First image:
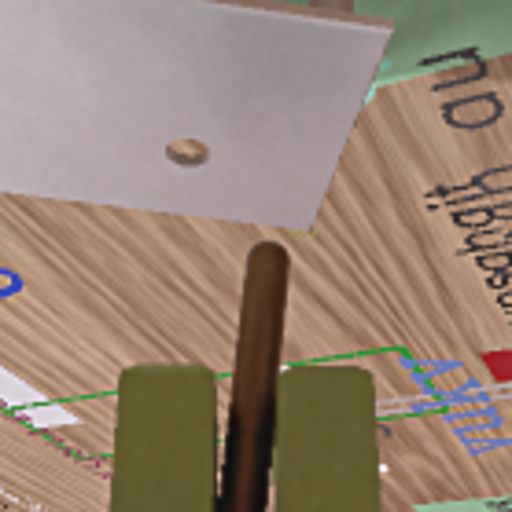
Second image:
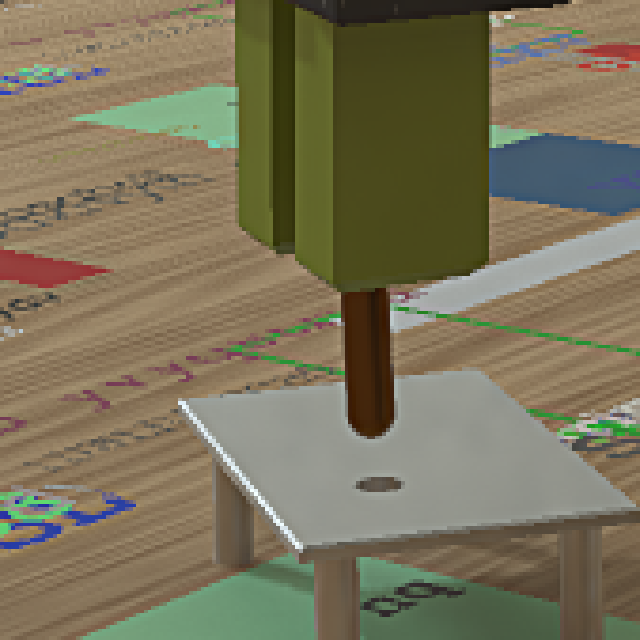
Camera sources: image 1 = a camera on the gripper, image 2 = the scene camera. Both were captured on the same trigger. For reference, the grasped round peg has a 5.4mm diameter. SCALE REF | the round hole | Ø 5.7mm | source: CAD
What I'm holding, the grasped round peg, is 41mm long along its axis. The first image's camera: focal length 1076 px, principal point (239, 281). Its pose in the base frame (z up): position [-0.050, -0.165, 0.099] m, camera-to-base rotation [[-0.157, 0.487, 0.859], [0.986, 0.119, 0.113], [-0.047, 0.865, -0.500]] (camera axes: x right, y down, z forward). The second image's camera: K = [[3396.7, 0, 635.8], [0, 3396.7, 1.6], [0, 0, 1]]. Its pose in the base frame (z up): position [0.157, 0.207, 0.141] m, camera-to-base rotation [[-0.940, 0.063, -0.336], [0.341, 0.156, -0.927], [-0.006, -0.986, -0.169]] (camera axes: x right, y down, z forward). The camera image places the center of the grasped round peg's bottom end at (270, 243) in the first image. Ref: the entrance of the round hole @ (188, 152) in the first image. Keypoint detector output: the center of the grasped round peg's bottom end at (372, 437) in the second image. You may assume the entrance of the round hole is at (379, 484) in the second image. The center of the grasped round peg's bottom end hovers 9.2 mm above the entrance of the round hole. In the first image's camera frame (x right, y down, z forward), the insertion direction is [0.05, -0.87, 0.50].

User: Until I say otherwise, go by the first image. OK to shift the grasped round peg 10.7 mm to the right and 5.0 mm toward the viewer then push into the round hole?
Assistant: Not yet. That move goes the wrong way. Tilt the grasped round peg's rear end 3 deg to the right, pivoting on its leading end. Move the grasped round peg 10.7 mm to the left and 5.0 mm toward the viewer. Then slide it straight in.
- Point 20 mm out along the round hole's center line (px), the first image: (175, 294)
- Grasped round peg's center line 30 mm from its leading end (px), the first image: (245, 476)
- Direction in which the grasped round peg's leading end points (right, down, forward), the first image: [0.10, -0.87, 0.49]
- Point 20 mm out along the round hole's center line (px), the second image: (376, 316)
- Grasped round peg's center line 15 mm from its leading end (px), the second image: (365, 306)
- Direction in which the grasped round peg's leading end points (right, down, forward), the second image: [0.04, 0.99, 0.13]
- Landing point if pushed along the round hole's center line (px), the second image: (374, 517)
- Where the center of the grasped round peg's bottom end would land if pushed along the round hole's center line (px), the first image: (272, 182)
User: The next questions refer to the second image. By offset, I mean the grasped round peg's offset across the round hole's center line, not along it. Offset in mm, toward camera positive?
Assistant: 11.8 mm
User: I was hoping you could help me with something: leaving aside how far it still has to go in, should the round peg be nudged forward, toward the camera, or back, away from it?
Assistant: back
